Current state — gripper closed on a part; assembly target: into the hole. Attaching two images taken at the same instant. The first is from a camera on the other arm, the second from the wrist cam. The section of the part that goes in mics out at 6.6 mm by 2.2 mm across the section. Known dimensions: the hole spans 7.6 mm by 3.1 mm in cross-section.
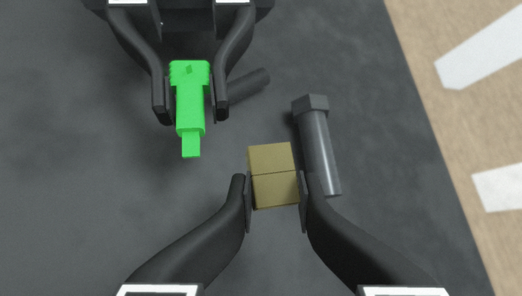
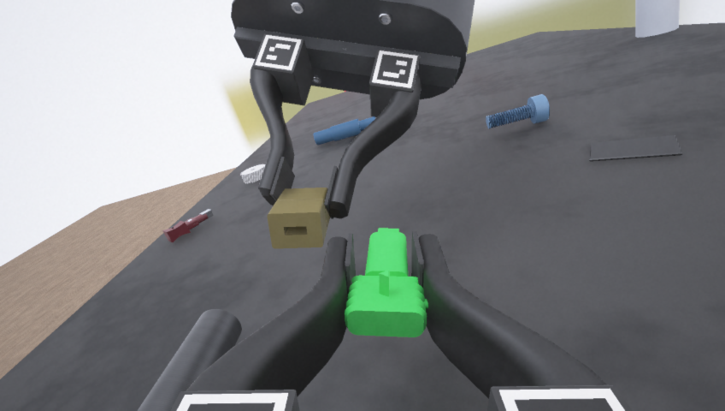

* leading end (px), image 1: (191, 156)
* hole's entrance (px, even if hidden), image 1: (266, 148)
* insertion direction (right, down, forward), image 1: [0.15, 0.95, -0.28]
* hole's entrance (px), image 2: (295, 230)
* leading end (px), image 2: (388, 231)
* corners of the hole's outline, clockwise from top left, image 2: (283, 227), (306, 226), (307, 234), (284, 235)
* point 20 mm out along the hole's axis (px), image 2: (281, 263)
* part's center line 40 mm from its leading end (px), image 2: (385, 315)
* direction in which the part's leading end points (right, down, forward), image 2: [0.08, -0.40, 0.91]
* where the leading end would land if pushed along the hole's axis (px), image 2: (388, 230)
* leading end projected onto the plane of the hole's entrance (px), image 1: (191, 157)
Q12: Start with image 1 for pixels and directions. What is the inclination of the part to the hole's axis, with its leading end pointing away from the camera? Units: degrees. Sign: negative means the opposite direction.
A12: -1
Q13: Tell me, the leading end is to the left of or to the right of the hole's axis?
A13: left
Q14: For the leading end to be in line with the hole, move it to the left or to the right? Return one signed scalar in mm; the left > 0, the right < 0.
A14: -30.6
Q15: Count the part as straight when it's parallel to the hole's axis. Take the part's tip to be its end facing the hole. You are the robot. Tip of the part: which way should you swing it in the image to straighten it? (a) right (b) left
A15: a
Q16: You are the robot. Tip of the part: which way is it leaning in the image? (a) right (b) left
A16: b
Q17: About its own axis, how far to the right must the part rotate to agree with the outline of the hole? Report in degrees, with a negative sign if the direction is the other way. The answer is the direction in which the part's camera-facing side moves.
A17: 1
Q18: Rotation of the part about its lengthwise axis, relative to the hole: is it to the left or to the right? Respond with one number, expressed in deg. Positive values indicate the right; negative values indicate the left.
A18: -1
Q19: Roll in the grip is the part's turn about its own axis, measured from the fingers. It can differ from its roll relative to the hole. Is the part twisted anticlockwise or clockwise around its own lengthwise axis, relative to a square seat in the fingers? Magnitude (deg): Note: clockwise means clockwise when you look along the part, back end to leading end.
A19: clockwise, 1°
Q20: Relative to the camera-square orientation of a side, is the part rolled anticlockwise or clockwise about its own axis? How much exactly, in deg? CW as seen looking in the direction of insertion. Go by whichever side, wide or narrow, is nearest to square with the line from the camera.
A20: Unclear from this view: somewhere between 21° clockwise and 7° anticlockwise. I'd look again from closer, or from another side.
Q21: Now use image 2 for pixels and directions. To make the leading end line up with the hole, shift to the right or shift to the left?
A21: left
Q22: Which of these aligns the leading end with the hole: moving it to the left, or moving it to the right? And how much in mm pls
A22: left, 30.1 mm
